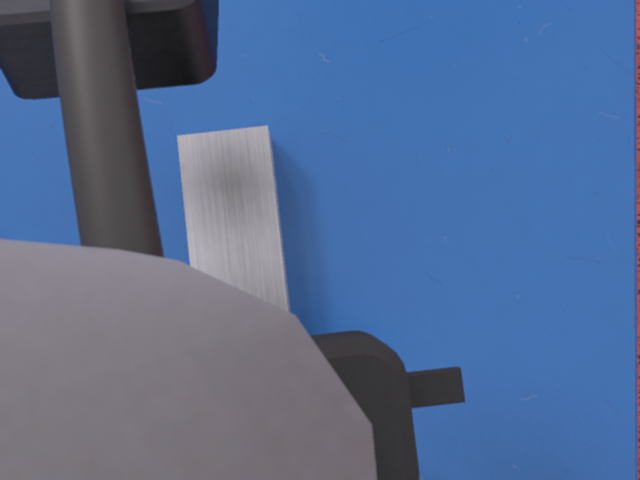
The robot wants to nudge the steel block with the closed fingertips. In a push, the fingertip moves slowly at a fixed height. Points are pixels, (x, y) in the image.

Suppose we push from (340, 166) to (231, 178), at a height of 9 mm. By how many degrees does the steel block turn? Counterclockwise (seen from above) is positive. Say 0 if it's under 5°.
35
